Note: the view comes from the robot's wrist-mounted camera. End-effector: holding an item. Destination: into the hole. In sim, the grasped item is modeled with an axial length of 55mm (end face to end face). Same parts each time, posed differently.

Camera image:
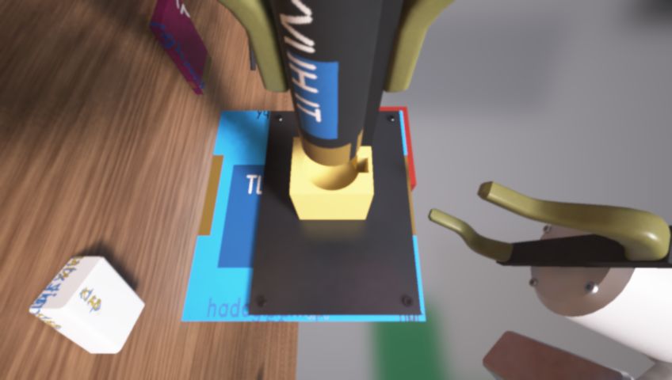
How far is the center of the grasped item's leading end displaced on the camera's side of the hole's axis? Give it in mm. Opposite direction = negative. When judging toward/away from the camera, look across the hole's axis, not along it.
0.0
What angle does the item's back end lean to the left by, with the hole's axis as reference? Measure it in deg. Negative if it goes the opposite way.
0
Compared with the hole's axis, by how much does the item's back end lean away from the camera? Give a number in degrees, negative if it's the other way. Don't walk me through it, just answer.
0
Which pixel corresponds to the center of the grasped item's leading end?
[331, 139]
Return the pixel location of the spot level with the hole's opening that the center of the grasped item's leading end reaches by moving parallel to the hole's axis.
[331, 164]

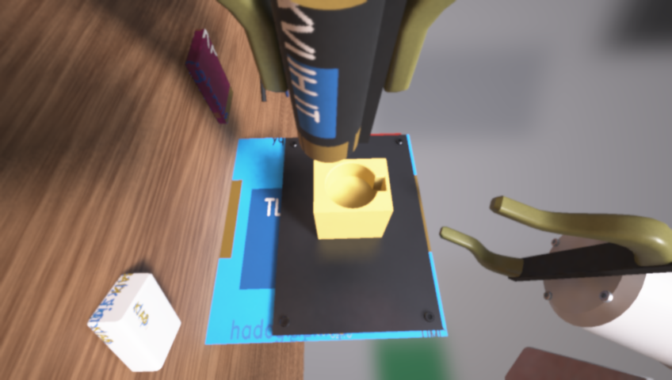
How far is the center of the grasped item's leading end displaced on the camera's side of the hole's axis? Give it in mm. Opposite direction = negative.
-3.1
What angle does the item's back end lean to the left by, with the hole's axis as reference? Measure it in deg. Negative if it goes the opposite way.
-2
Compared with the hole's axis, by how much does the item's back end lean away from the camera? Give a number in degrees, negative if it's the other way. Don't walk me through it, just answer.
-9
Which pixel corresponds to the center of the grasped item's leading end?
[328, 135]
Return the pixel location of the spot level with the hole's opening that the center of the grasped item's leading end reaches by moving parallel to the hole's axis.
[330, 177]

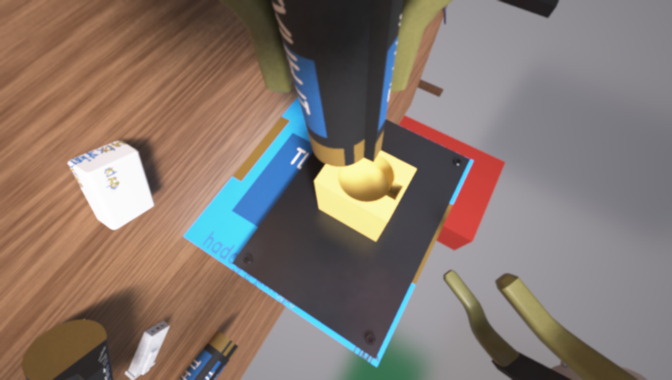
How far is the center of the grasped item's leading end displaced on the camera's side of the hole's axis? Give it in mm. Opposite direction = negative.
-3.1
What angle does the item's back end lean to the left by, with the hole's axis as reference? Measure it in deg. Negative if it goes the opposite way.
4
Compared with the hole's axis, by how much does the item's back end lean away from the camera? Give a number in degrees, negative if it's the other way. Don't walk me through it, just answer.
0
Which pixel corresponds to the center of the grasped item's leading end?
[341, 140]
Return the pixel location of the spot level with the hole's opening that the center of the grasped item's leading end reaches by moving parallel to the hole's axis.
[340, 164]

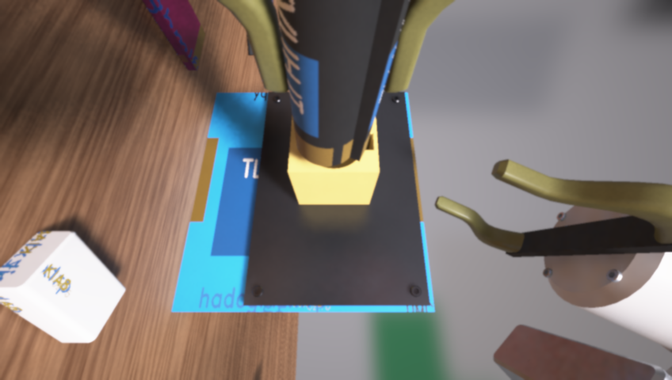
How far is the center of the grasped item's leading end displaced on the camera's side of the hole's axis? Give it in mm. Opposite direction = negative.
3.6
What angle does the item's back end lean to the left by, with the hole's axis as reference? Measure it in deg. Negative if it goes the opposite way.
-3
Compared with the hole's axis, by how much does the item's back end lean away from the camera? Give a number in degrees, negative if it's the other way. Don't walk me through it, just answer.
0
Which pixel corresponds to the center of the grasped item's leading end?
[326, 139]
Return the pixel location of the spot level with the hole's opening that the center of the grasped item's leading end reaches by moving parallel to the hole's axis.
[326, 149]

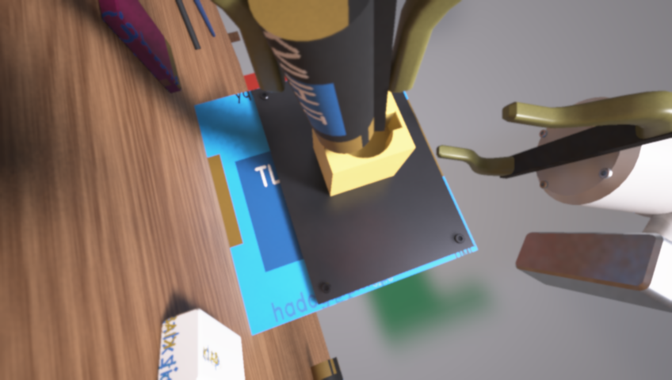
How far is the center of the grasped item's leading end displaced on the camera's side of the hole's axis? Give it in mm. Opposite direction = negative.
3.5
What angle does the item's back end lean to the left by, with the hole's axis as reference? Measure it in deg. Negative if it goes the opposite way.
9
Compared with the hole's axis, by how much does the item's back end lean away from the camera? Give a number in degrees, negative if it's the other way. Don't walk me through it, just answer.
-6
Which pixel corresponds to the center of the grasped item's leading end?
[344, 125]
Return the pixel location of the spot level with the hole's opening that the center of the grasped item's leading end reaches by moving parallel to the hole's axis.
[343, 134]

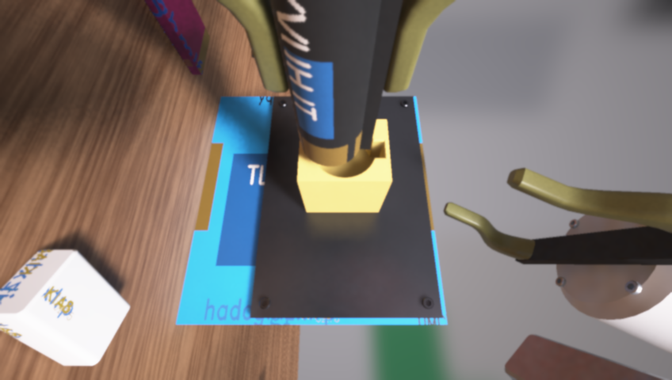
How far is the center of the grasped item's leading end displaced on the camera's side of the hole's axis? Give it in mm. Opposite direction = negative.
-0.7
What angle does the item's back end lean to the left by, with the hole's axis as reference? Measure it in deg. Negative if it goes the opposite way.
0
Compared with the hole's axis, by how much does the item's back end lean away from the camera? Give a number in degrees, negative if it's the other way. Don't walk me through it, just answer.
0
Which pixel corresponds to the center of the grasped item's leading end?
[330, 139]
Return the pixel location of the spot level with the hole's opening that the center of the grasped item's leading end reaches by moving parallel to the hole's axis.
[331, 147]

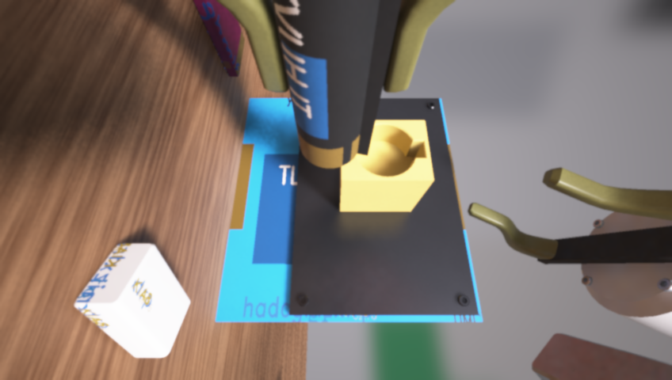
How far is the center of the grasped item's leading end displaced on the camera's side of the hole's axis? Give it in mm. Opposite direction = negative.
4.5
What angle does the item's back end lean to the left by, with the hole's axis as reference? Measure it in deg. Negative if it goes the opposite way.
0
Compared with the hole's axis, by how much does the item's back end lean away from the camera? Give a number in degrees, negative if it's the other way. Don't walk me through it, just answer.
1
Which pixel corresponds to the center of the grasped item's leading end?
[330, 141]
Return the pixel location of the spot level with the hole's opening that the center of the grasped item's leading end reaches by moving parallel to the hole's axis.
[330, 152]
